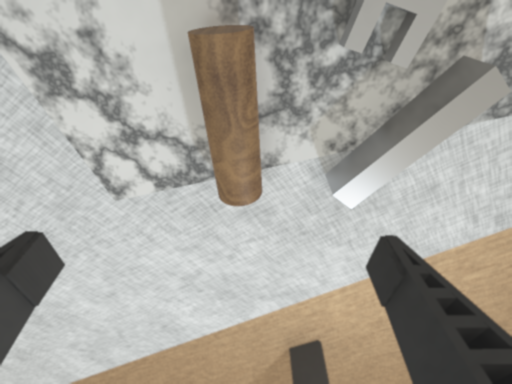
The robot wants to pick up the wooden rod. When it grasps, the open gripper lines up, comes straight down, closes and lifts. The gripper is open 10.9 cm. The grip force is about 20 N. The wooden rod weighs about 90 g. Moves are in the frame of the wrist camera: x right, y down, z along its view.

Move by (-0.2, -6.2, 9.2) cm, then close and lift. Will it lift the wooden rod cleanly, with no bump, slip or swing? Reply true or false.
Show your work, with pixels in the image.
Open fingertips: (155, 130) and (311, 134)
Their height above the table: 3.3 cm
Way in: clear.
The fingers overlap it by 0.7 cm from their tips.
They meet a corner or a slope.
That's too steep for friction to hold.
Answer: false

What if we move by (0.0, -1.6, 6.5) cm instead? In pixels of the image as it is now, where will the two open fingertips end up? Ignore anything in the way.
(140, 197) and (323, 200)

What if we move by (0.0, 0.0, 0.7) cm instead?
(69, 244) and (364, 247)

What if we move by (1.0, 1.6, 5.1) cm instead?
(147, 257) and (348, 259)

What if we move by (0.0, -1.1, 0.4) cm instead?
(64, 214) and (366, 218)

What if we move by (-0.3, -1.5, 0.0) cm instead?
(46, 205) and (363, 210)

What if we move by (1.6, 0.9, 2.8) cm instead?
(139, 255) and (379, 257)

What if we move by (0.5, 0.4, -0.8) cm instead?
(51, 267) and (398, 270)
